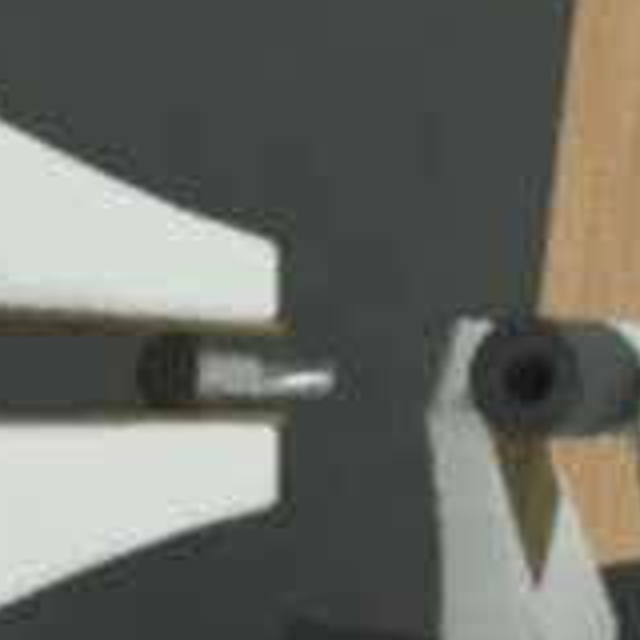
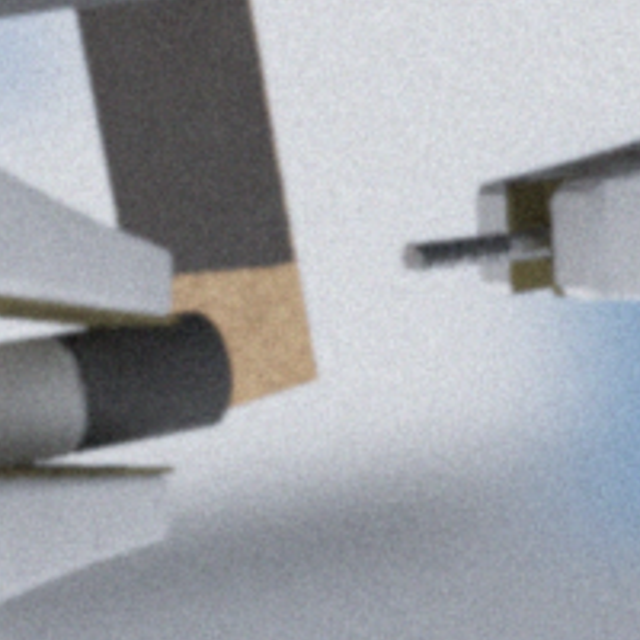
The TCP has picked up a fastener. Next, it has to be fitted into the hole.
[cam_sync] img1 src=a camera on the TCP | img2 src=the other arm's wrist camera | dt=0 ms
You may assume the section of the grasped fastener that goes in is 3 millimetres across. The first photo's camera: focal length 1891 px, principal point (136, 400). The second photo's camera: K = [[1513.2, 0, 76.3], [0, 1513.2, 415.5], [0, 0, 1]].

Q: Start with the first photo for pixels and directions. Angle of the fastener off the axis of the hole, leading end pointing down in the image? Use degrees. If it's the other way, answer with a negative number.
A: 0.0
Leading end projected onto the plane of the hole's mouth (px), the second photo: (198, 291)
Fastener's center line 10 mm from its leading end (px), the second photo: (492, 247)
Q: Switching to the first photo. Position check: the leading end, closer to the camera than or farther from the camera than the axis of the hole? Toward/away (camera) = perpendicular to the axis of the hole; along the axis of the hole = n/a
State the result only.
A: Farther
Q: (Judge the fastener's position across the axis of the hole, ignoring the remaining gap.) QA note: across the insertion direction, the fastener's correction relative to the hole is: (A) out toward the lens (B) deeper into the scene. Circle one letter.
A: A
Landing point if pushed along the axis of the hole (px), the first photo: (448, 381)
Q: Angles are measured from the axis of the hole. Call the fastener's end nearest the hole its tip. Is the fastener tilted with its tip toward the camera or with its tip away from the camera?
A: It's tilted 1.8° with its tip away from the camera.
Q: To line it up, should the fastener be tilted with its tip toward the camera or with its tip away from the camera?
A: Tilt it 1.8° with its tip toward the camera.
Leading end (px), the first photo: (315, 377)
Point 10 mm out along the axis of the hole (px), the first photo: (473, 376)
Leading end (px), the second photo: (409, 258)
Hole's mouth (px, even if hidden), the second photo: (204, 368)
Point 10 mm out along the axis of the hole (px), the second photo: (297, 351)
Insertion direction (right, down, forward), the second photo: [-0.90, 0.17, -0.40]
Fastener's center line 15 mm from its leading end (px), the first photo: (215, 374)
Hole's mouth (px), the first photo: (523, 377)
